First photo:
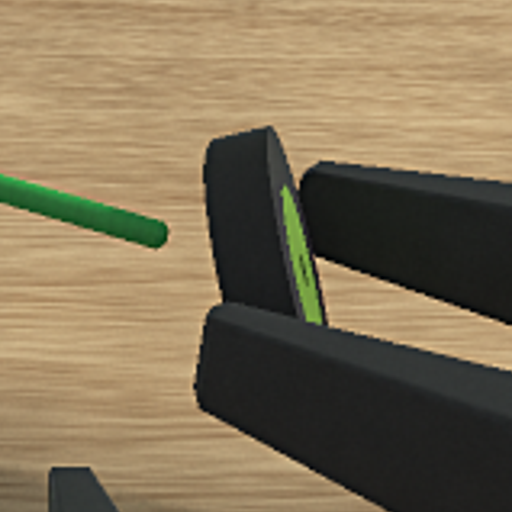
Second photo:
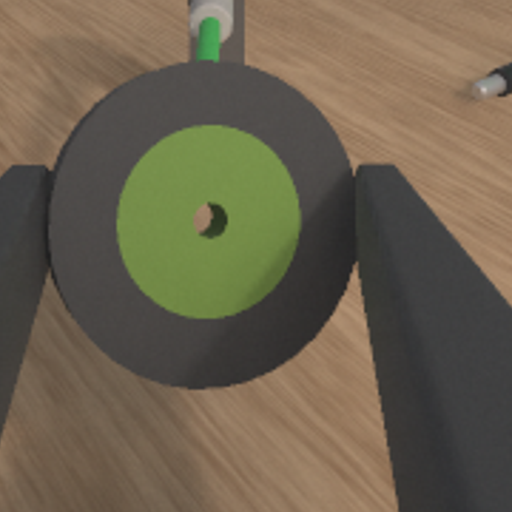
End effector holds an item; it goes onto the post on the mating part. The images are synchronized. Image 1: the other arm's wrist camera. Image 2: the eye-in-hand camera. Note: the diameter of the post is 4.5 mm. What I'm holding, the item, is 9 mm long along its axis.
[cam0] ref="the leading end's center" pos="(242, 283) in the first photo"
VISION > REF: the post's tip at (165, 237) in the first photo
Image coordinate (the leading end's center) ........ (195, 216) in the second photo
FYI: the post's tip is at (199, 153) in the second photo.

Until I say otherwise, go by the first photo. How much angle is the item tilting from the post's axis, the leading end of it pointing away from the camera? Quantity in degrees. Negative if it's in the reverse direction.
-1.3

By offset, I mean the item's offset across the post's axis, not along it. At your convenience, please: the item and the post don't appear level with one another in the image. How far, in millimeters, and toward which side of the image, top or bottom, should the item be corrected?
Toward the top, 3 mm

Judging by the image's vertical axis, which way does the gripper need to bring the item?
Up

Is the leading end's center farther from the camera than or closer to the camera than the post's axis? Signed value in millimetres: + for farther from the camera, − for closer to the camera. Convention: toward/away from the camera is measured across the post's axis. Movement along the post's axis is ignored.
2

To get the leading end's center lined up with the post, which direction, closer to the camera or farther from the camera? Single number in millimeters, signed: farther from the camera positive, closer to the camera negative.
-2
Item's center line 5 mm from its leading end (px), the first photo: (275, 276)
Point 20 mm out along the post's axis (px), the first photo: (293, 275)
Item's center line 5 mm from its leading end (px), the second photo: (203, 218)
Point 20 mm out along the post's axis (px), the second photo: (193, 215)
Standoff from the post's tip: 13 mm
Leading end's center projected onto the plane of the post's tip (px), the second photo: (198, 176)
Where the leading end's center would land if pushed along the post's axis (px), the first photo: (162, 259)

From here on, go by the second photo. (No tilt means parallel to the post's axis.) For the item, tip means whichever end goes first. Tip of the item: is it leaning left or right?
Left.

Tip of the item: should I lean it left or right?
Right.
